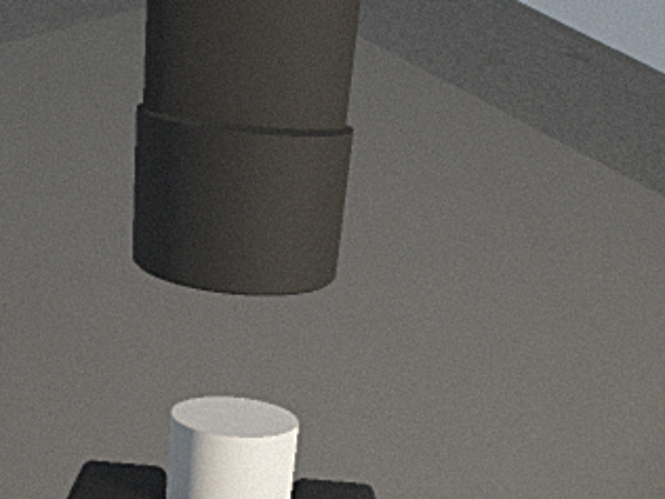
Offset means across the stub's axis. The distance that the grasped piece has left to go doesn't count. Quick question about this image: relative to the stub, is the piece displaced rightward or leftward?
It's displaced leftward.

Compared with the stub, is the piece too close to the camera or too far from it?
Too close

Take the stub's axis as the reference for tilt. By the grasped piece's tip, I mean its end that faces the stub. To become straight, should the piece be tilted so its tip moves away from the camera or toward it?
It should be tilted so its tip moves toward the camera.

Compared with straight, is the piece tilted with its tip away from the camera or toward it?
It's tilted with its tip away from the camera.

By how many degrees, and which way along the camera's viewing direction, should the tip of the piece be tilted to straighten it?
5° toward the camera
